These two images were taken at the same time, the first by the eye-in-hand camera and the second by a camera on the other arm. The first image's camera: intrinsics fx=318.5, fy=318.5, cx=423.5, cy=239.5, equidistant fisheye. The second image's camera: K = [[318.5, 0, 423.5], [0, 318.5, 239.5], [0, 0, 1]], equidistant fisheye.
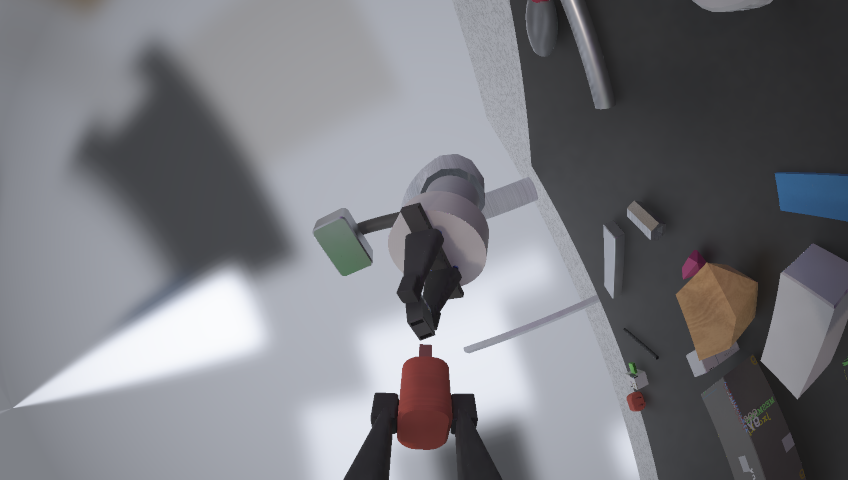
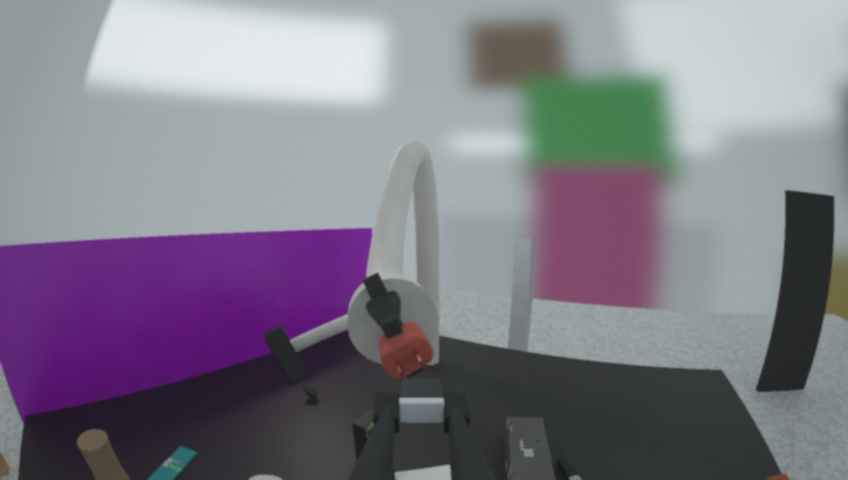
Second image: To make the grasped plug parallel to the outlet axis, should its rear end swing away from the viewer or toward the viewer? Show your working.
Tip at (413, 371)
30 mm back along its center line: (405, 351)
If it were straight, that would be at (414, 352)
The difference has a component of 1.5 px toward the viewer
At about 1.45 px/mm, that's 1.5 / 1.45 = 1.0 mm
Its rear end leans asin(1.0 / 30) = 2° that way, so its tip points away from the viewer
So: away
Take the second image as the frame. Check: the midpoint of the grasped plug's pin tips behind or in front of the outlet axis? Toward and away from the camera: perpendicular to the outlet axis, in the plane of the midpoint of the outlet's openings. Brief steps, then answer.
The second image: tip at (413, 371), outlet at (421, 387)
The first image: tip at (424, 354), outlet at (421, 329)
Let g be the gap along the axis, d the offset away from the second image's camera, and s the offset to the right in the second image
s ≈ -4.5 mm
In the second image it looks 9.2 mm out along the axis: 0.45 g - 0.89 d - 0.03 s = 9.2
In the first image it looks 13.1 mm out along the axis: 0.72 g - 0.24 d + 0.65 s = 13.1
Solving: g = 22.7 mm, d = 1.3 mm
So: behind
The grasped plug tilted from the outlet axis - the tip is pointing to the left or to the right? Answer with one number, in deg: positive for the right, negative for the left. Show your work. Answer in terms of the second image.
Tip at (413, 371)
30 mm back along its center line: (405, 351)
If it were straight, that would be at (414, 352)
The difference has a component of 9.0 px to the left
At about 1.58 px/mm, that's 9.0 / 1.58 = 5.7 mm
Its rear end leans asin(5.7 / 30) = 11° that way, so its tip points to the right
So: 11
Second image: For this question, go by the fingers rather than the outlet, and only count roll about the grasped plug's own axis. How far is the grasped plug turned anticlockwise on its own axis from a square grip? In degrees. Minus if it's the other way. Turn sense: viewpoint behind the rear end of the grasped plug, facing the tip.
-4
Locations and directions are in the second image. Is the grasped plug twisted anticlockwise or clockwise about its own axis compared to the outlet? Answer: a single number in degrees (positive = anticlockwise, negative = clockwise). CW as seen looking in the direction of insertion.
-28
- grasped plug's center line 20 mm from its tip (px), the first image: (424, 381)
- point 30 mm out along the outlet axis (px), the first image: (427, 370)
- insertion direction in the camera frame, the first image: [-0.11, -0.49, 0.86]
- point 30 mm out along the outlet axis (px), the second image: (421, 364)
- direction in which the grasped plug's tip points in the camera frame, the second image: [0.20, 0.05, -0.98]
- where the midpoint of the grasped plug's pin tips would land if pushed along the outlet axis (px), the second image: (411, 390)
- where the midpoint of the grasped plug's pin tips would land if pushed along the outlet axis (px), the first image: (420, 323)
